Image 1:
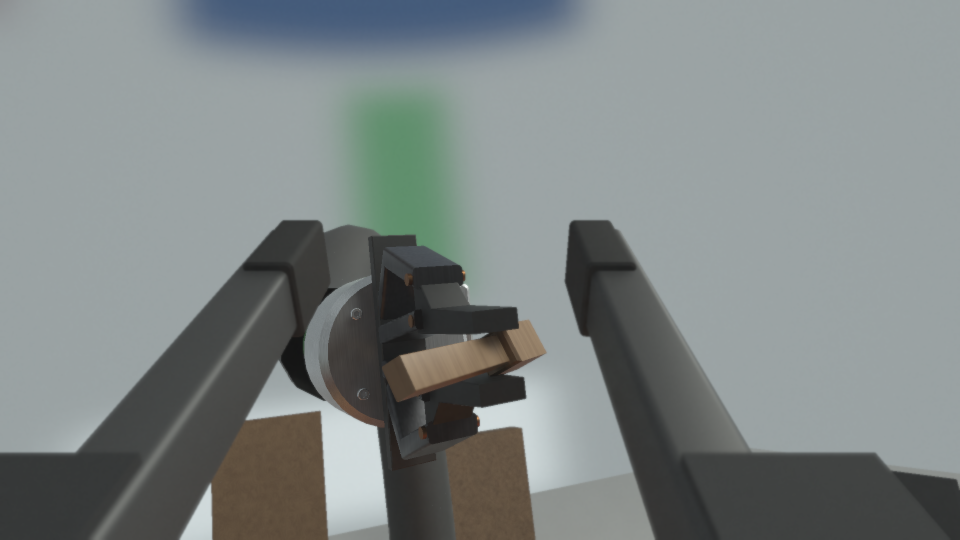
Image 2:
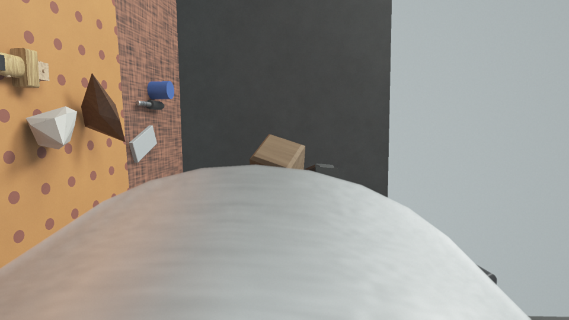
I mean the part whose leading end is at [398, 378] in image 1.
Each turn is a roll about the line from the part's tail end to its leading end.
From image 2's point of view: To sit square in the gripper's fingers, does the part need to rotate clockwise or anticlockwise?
anticlockwise
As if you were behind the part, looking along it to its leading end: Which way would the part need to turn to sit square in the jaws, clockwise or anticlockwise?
anticlockwise
